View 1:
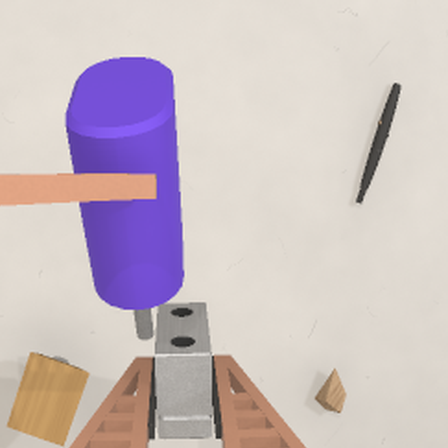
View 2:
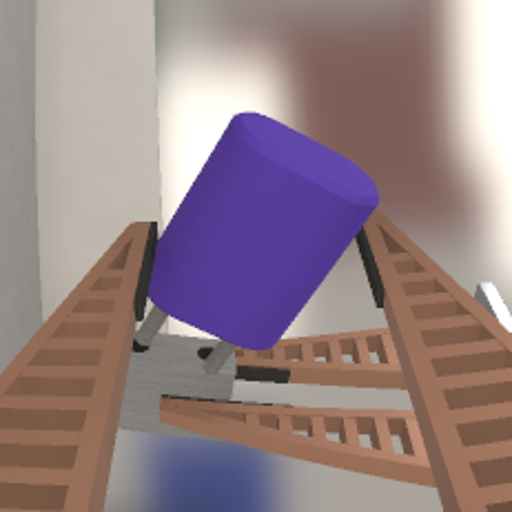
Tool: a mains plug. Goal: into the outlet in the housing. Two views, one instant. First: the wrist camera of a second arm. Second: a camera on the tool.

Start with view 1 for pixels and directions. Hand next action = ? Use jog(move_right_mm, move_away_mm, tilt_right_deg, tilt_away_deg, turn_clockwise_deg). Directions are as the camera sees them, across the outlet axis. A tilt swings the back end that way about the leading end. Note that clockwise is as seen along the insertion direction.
jog(9.6, 0.4, 2, 21, 0)

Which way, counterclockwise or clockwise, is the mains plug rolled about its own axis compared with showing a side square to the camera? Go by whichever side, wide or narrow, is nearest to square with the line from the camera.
clockwise
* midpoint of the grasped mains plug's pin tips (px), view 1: (146, 309)
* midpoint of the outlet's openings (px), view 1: (182, 326)
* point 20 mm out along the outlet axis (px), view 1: (180, 256)
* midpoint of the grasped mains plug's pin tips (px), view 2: (175, 355)
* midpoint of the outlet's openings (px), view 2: (173, 349)
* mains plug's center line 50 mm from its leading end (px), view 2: (277, 205)
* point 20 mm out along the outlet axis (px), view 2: (180, 288)
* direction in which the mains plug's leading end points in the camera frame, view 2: [-0.50, 0.82, 0.29]
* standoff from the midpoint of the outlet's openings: 5.5 mm
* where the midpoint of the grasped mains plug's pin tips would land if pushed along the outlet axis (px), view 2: (173, 372)
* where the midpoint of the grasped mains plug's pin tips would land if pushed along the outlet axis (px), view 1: (147, 328)
